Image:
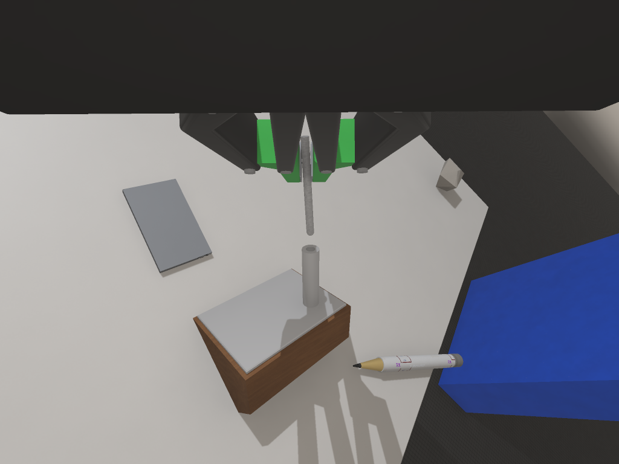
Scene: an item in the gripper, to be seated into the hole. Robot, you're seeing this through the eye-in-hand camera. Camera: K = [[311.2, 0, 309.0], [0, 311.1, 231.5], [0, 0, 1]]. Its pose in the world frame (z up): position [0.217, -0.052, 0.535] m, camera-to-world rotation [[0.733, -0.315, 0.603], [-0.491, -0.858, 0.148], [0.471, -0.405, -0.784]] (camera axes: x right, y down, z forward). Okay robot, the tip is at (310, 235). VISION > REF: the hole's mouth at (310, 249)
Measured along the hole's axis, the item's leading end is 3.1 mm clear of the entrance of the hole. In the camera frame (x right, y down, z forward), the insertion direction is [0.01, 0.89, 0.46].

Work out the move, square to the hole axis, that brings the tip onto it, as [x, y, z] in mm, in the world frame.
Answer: [-8.2, -6.4, 6.2]
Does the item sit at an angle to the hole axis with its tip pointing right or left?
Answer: right
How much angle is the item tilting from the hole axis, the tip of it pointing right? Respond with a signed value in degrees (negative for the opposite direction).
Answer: 2.7
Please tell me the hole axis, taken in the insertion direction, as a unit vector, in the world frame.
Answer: [0.00, -0.70, -0.72]
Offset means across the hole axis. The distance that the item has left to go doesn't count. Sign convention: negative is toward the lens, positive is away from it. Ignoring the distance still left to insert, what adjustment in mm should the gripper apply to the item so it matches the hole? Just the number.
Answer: -12.1
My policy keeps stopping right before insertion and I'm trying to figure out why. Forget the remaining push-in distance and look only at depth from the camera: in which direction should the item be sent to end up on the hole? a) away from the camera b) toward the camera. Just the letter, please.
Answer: b
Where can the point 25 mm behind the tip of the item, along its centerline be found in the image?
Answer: (308, 198)
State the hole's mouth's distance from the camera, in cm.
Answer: 18.9 cm
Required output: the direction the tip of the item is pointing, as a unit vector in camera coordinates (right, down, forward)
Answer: [0.05, 0.88, 0.47]
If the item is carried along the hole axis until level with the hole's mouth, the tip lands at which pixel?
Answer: (310, 239)
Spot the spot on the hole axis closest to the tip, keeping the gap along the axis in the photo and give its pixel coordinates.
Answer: (310, 244)
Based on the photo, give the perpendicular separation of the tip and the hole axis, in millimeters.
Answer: 12.1
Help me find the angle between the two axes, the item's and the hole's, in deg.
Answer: 2.8
